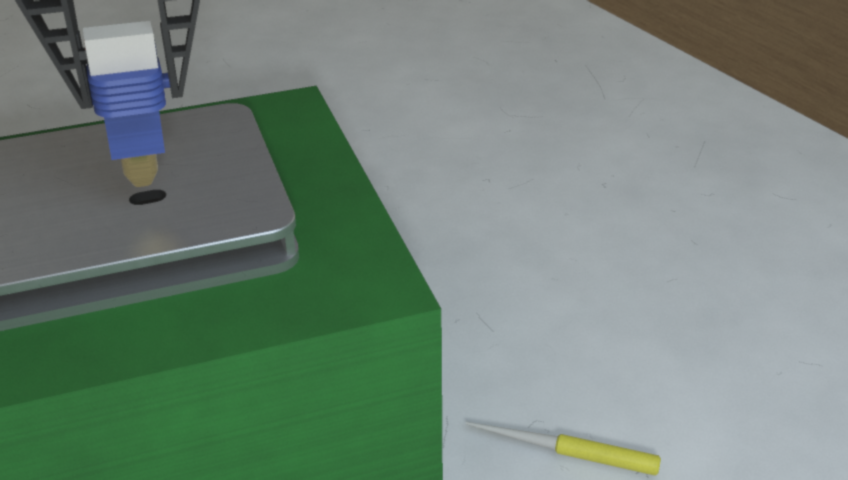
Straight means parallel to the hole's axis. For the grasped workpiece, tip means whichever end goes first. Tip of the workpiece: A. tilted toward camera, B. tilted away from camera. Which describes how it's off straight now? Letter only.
B

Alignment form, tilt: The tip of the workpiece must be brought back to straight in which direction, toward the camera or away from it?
The tip must be brought back 4° toward the camera.

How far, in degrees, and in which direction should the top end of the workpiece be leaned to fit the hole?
2° to the left

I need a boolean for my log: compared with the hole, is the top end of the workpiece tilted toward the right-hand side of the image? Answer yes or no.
yes

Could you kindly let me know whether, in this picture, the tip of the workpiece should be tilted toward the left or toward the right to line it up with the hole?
The tip should be tilted toward the right.

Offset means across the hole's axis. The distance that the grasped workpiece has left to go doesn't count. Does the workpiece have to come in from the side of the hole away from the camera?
No
